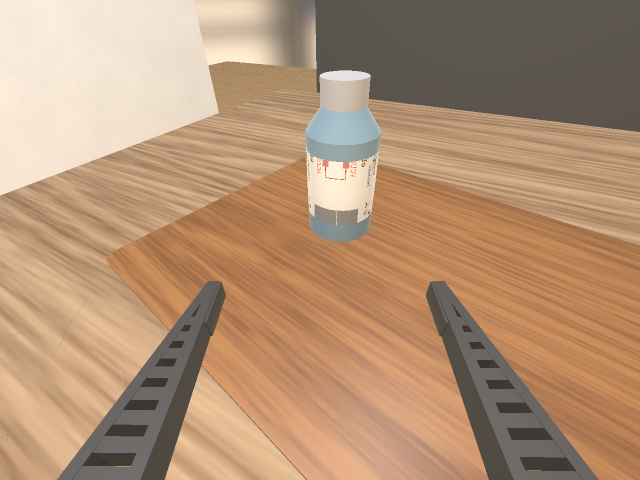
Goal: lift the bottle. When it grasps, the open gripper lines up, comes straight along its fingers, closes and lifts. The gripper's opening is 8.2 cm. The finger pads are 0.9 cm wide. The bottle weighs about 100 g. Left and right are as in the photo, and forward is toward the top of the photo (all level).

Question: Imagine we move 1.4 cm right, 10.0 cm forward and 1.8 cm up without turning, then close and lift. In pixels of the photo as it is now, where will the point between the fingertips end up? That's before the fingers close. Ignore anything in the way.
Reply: (345, 147)

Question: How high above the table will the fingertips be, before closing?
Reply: 6.1 cm

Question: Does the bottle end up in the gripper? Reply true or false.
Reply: true

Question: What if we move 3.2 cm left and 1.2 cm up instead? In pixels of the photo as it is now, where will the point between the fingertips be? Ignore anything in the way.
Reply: (241, 268)

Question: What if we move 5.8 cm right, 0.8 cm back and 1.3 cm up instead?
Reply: (491, 279)
